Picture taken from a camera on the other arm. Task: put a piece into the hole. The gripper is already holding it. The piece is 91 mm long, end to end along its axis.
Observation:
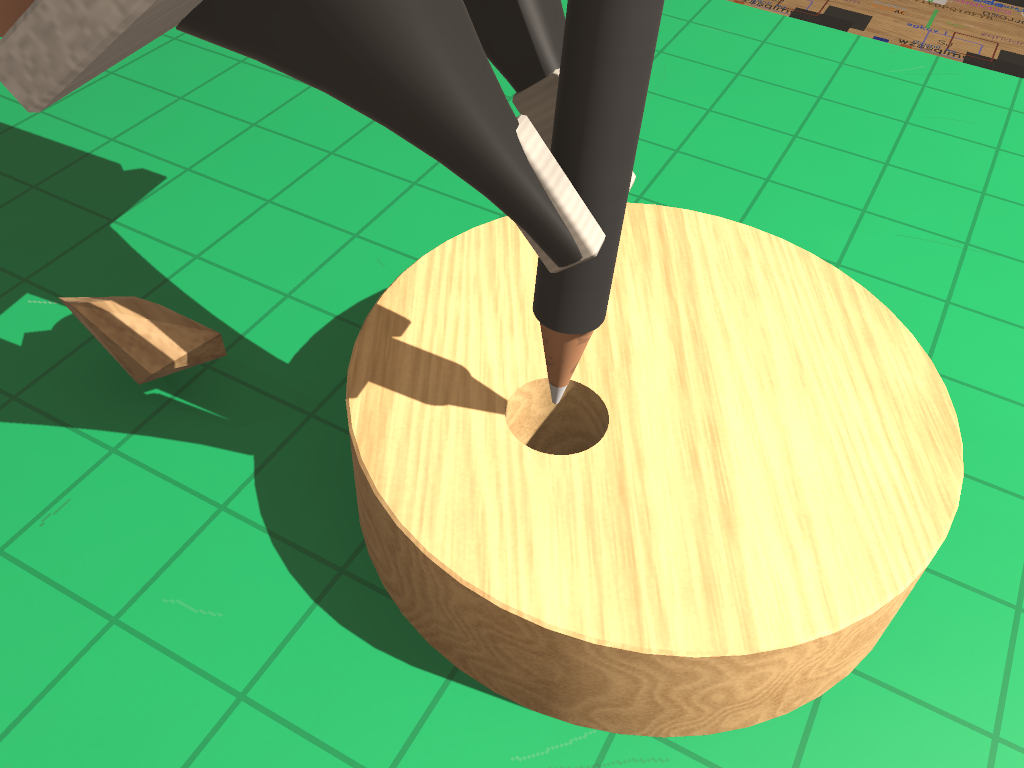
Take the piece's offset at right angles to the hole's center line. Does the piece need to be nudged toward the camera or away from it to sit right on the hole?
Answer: Away from it

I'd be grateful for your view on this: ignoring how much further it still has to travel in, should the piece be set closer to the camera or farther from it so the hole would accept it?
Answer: farther

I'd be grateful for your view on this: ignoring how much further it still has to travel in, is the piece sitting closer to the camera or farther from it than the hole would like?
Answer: closer

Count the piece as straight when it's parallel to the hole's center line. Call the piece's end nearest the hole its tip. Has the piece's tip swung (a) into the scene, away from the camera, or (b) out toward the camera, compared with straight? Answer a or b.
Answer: b

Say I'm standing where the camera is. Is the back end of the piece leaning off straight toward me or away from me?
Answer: Away
